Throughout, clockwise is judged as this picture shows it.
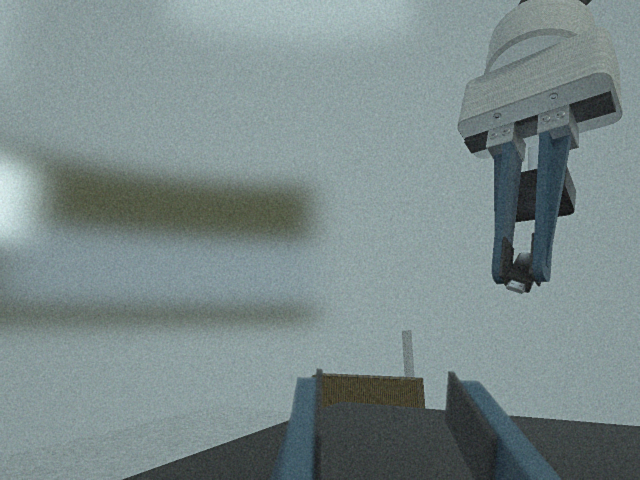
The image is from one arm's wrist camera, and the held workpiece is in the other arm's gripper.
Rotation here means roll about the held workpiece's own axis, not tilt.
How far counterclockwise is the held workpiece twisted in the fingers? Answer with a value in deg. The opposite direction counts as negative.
-26
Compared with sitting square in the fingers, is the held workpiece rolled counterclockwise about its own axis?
No
